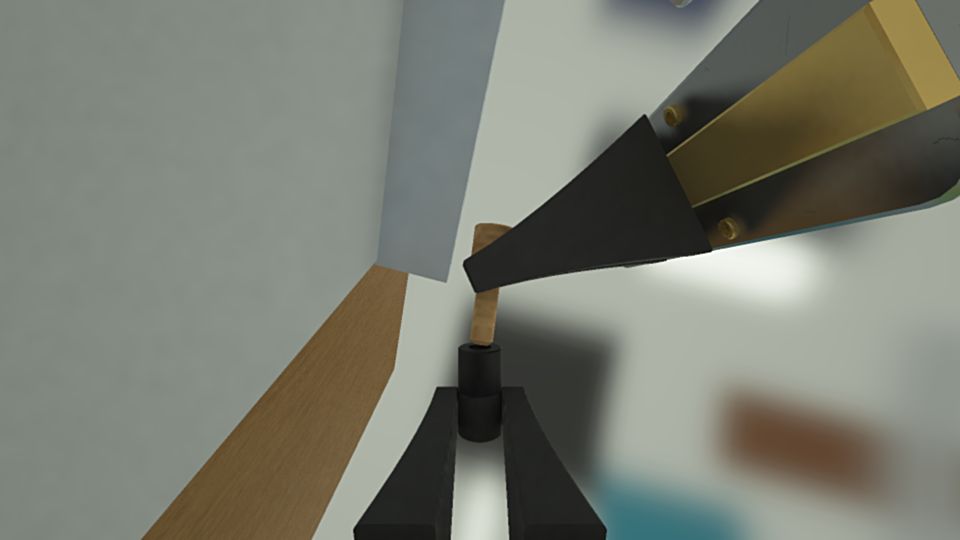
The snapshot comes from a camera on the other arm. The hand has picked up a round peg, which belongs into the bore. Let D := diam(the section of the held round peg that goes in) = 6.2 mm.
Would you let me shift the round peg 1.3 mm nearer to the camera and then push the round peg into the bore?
No. That move goes the wrong way. Tilt the round peg's rear end 7° to the left and 7° nearer to the camera, pivoting on its tip. Shift the round peg 1.3 mm further from the camera. Then guide it straight in.
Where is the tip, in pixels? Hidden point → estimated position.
[480, 343]
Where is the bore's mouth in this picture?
[479, 346]
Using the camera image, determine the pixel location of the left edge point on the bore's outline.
[468, 346]
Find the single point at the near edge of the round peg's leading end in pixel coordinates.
[481, 344]
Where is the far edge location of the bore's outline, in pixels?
[480, 344]
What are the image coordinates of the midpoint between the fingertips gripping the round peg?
[468, 280]
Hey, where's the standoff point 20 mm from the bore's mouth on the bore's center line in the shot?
[479, 273]
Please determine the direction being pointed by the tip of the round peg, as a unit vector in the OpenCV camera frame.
[-0.13, 0.99, -0.07]
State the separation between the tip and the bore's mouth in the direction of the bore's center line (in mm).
1.1 mm
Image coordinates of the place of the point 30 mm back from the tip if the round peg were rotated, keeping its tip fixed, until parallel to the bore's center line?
[480, 231]
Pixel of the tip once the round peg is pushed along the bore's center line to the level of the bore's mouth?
[480, 347]
